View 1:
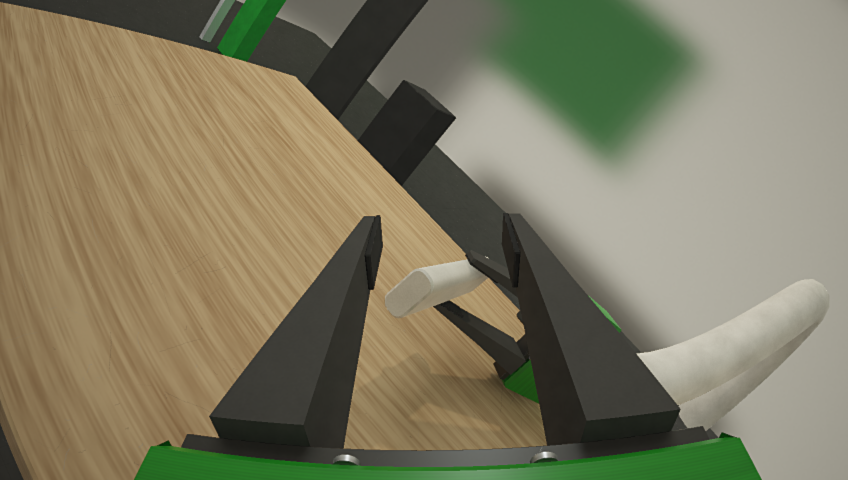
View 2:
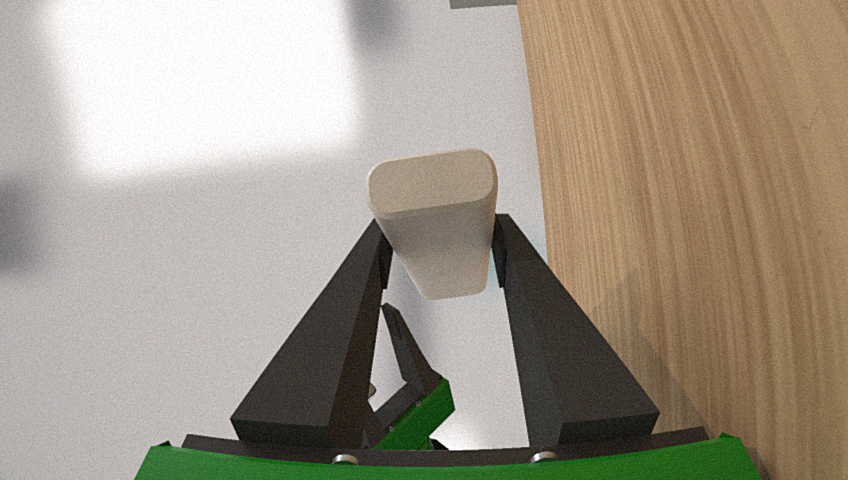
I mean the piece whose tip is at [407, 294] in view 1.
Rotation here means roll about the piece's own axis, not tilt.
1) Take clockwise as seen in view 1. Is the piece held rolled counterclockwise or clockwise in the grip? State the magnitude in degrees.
clockwise, 6°
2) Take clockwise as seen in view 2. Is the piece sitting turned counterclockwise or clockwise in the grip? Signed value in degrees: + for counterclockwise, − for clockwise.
6
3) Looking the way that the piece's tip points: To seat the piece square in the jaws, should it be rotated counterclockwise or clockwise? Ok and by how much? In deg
clockwise, 6°
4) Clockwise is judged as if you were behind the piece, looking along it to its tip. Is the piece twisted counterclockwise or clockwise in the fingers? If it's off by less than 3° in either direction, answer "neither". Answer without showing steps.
counterclockwise
